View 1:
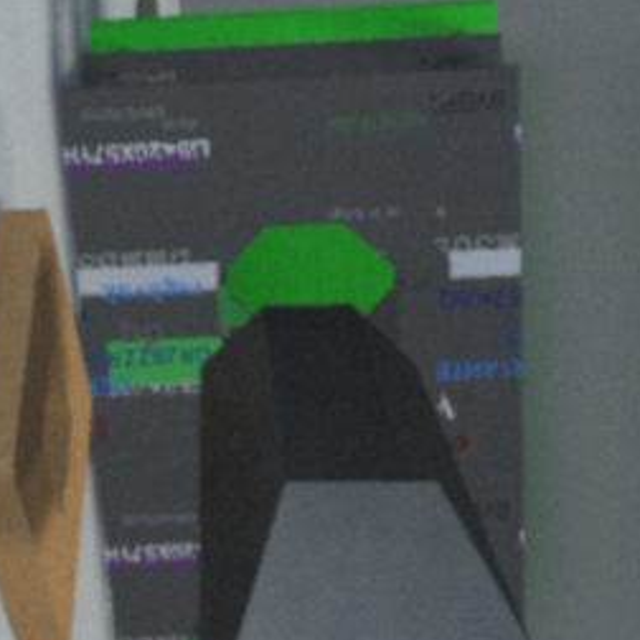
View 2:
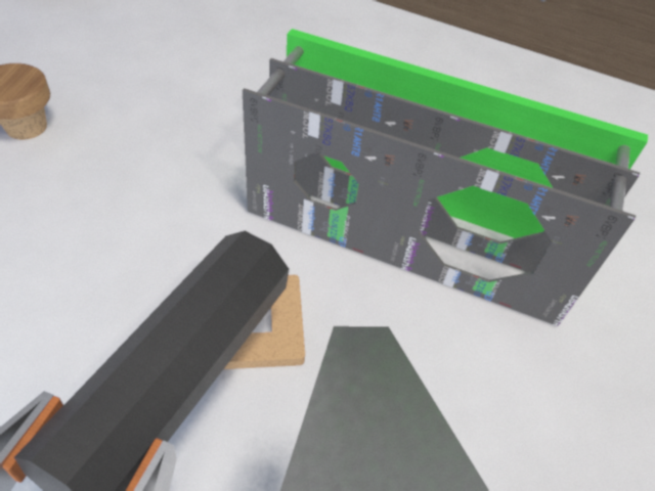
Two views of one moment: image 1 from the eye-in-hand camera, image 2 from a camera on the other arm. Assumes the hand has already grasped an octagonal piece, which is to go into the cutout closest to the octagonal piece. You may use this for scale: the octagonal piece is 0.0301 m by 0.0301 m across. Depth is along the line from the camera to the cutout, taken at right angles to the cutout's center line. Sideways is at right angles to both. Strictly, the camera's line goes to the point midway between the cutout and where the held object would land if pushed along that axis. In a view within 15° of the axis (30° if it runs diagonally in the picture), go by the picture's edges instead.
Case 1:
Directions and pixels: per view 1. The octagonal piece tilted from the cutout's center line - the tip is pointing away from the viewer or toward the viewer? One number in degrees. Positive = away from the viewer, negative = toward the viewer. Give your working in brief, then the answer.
If it were straight, the octagonal piece would be seen about 25° from end-on
It's seen about 20° from end-on
Its back end leans 25 - 20 = 5° toward the viewer, so its tip points away from the viewer
Final answer: +5

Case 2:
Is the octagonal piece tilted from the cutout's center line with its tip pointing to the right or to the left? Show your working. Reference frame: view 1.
Tip at (307, 408)
20 mm back along its center line: (317, 460)
If it were straight, that would be at (307, 474)
The difference has a component of 10.3 px to the right
At about 7.8 px/mm, that's 10.3 / 7.8 = 1.3 mm
Its back end leans asin(1.3 / 20) = 4° that way, so its tip points to the left
Final answer: Left

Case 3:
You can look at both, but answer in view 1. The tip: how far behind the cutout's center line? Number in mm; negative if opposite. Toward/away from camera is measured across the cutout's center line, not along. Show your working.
View 1: tip at (307, 408), cutout at (309, 312)
View 2: tip at (256, 261), cutout at (325, 182)
Let g be the gap along the axis, d the offset away from view 1's camera, and s the offset to the right in view 1
s ≈ -0.2 mm
In view 1 it looks 13.4 mm out along the axis: 0.37 g + 0.93 d = 13.4
In view 2 it looks 41.9 mm out along the axis: 0.74 g - 0.18 d - 0.65 s = 41.9
Solving: g = 54.7 mm, d = -7.3 mm
Final answer: -7.3

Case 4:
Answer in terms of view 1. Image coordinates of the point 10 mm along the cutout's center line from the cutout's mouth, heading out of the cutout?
(309, 334)

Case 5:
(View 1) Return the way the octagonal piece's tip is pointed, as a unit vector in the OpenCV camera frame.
[-0.04, -0.23, 0.97]

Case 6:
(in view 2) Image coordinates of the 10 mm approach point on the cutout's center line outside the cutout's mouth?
(316, 196)

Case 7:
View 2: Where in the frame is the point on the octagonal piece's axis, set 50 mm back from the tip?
(179, 351)

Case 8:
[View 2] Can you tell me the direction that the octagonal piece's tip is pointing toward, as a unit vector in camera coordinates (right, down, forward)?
[0.46, -0.61, 0.64]

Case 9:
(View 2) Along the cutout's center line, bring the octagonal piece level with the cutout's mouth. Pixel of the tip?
(310, 177)

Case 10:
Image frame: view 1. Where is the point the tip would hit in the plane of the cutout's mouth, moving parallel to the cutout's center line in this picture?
(308, 272)
